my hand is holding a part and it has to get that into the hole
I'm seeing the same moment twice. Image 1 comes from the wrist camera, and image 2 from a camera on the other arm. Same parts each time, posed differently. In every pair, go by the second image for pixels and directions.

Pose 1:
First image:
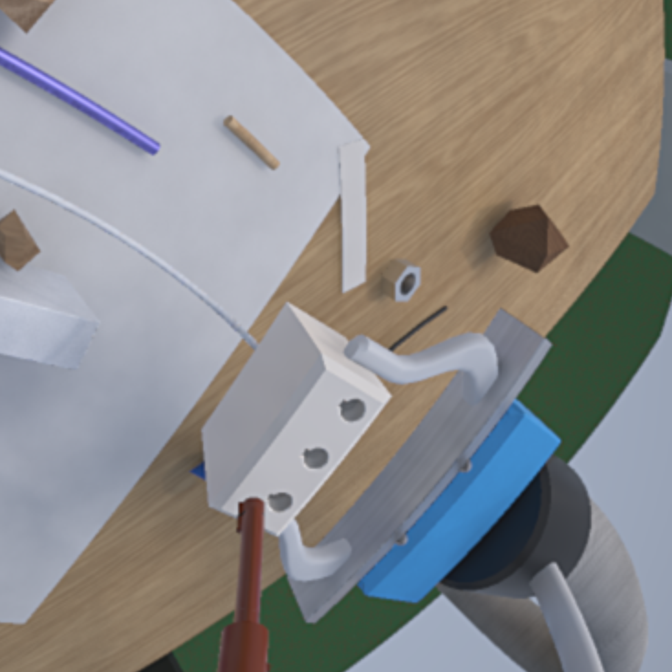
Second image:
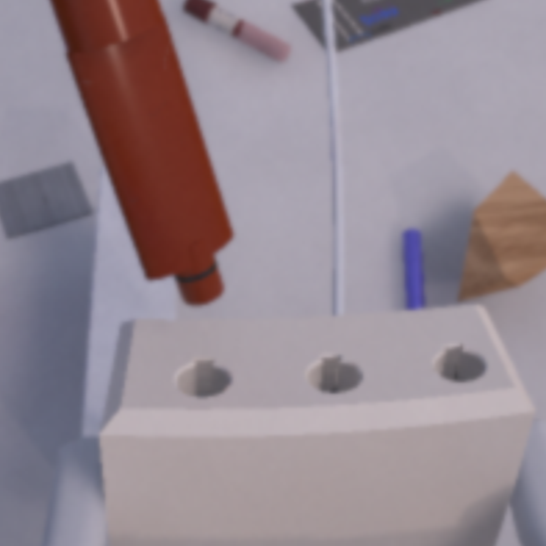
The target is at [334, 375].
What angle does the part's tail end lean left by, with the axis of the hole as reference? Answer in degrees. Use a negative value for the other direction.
15
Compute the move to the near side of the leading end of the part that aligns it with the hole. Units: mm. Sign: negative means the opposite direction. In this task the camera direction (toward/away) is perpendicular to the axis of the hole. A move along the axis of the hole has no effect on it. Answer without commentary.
9.0

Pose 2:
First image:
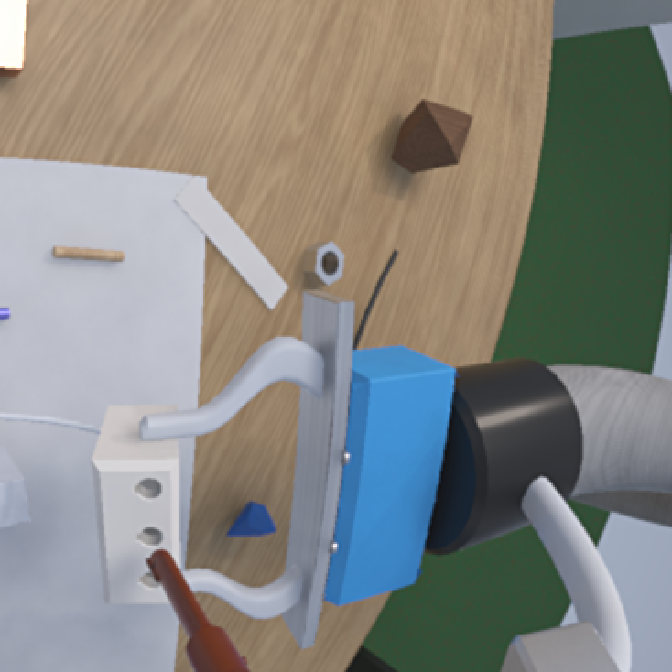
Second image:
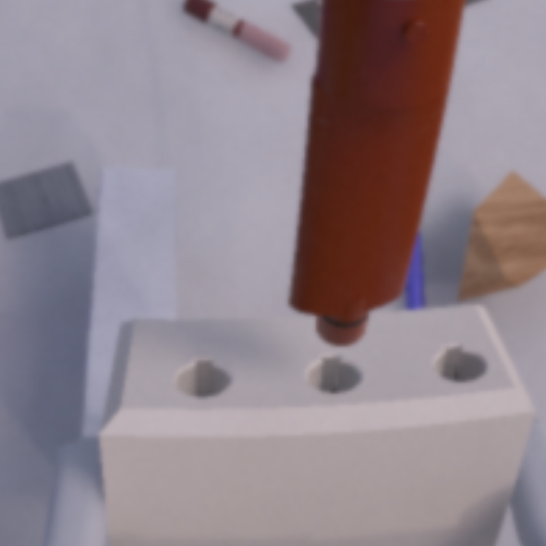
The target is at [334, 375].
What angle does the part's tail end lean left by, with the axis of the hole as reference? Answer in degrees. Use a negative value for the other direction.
-4
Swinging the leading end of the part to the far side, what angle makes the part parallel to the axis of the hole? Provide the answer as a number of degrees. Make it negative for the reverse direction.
-18
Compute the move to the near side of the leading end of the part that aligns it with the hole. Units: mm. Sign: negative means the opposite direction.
-2.7

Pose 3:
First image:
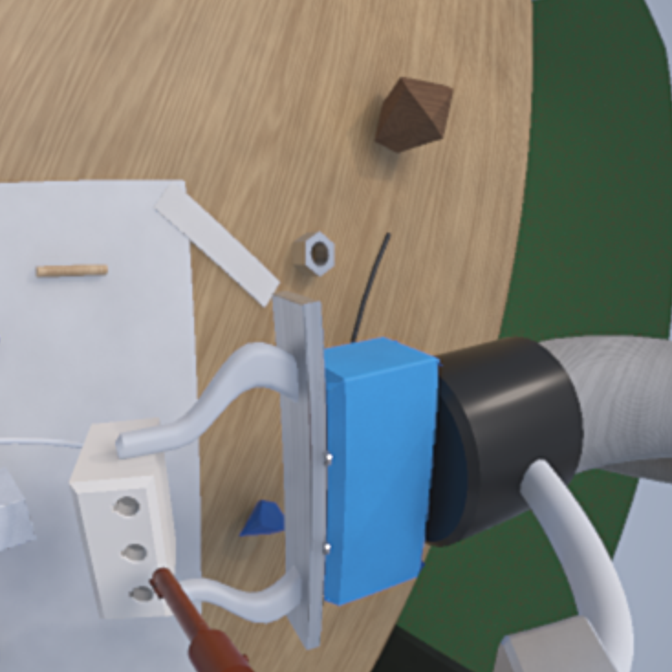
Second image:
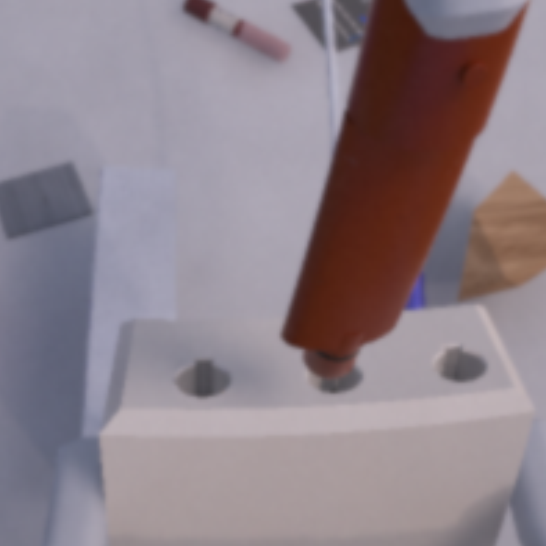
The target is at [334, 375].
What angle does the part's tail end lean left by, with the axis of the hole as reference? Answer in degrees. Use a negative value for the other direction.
-10
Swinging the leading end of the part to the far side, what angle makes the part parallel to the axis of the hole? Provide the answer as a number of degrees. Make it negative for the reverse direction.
-19
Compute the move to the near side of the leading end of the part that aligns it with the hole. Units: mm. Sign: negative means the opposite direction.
-8.0

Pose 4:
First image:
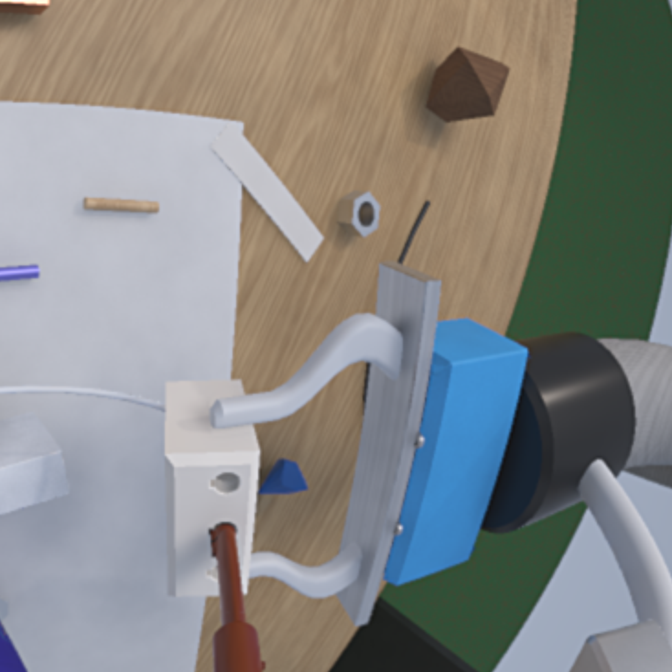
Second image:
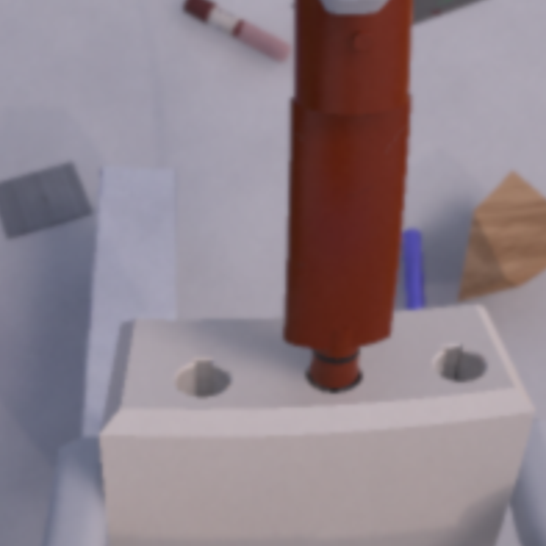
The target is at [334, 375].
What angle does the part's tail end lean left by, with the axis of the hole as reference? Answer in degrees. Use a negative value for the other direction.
0
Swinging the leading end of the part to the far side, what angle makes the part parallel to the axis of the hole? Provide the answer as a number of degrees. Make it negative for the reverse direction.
0
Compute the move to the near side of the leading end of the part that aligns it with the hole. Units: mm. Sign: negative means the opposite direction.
0.0

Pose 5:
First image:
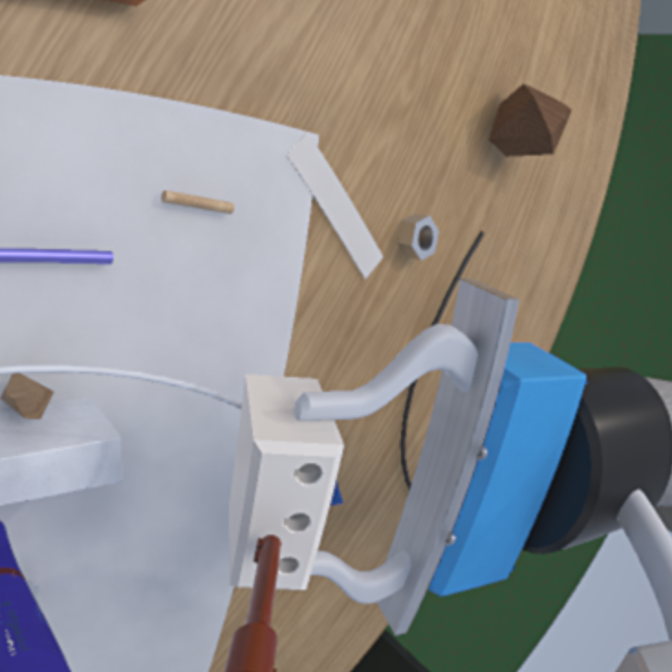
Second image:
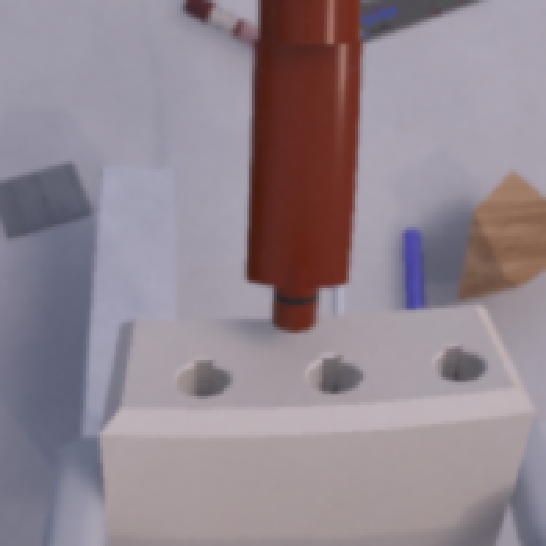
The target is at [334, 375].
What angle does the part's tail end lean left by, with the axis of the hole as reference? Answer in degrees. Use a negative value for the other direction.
-1
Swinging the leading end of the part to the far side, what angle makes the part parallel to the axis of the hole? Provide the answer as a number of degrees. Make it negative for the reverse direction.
10
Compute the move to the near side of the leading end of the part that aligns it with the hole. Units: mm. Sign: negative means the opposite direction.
6.5
